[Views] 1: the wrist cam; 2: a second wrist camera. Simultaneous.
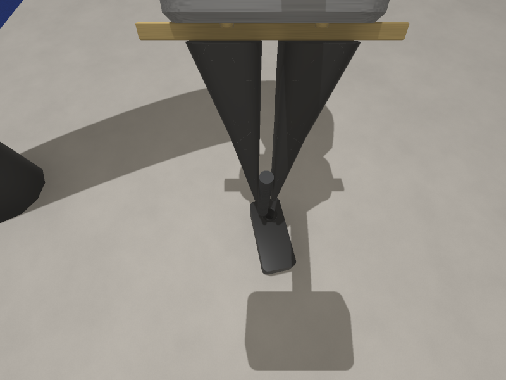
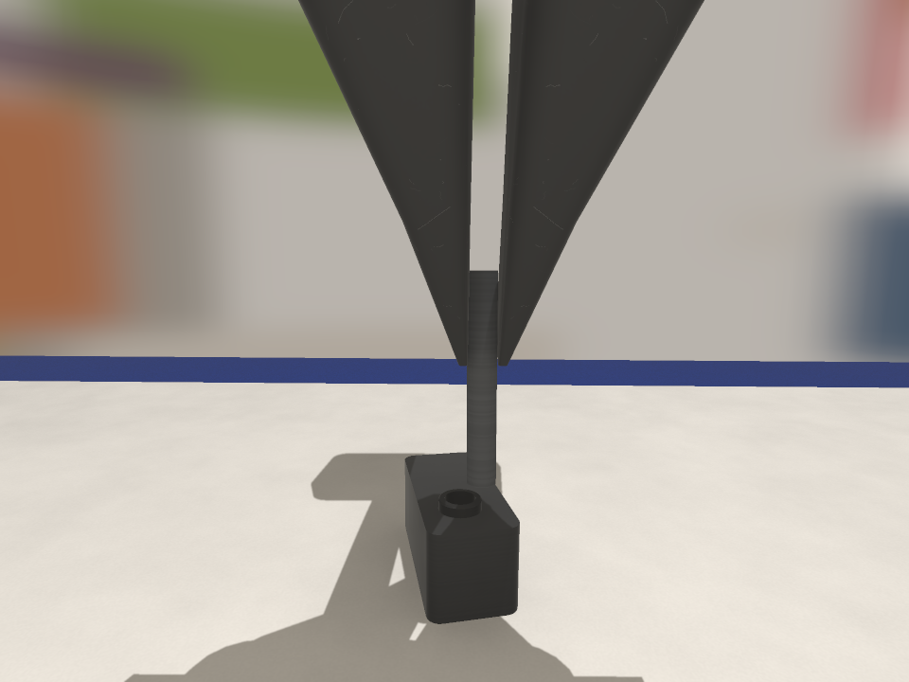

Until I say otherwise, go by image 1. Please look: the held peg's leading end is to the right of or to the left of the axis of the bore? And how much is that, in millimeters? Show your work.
Tip at (262, 211), bore at (269, 213)
Gap along the axis ≈ 4.9 mm
Pushed straight in, it lands at (262, 213)
Its miss has a component of 7.3 px to the left
Scale that way ≈ 1.21 px/mm
Offset = 7.3 / 1.21 = 6.0 mm
So: 6.0 mm left
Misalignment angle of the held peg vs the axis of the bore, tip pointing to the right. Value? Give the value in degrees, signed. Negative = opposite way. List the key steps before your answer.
Tip at (262, 211)
50 mm back along its center line: (265, 184)
If it were straight, that would be at (265, 183)
The difference has a component of 0.7 px to the right
At about 1.65 px/mm, that's 0.7 / 1.65 = 0.4 mm
Its tail end leans asin(0.4 / 50) = 0° that way
So: 0
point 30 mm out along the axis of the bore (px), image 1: (272, 199)
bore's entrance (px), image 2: (460, 497)
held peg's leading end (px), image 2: (481, 482)
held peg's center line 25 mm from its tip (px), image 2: (481, 396)
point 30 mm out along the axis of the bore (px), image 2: (460, 396)
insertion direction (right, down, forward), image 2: [-0.01, 0.99, 0.15]
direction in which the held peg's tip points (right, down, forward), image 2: [0.00, 0.99, 0.13]
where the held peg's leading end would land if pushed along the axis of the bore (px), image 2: (481, 498)
